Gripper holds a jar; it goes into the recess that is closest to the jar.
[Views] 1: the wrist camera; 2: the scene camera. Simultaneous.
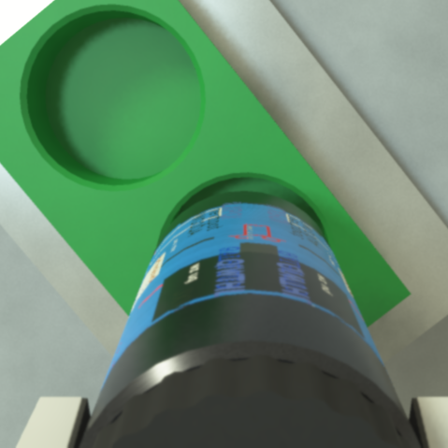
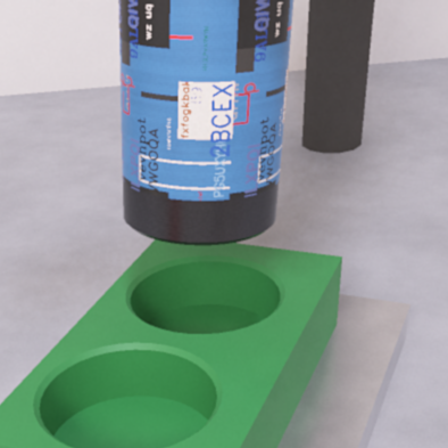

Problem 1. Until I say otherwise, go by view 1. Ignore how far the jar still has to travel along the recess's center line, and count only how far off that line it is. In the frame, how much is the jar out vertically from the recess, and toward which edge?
1.6 mm, toward the top edge

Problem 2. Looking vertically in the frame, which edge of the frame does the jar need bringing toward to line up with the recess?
The bottom edge

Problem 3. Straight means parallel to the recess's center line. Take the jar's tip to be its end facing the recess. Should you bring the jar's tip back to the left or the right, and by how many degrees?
The right, 2°

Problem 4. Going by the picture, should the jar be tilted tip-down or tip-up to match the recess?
tip-down

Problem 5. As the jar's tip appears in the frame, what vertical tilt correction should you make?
Tip tilted down

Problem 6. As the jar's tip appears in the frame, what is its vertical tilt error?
Tip tilted up
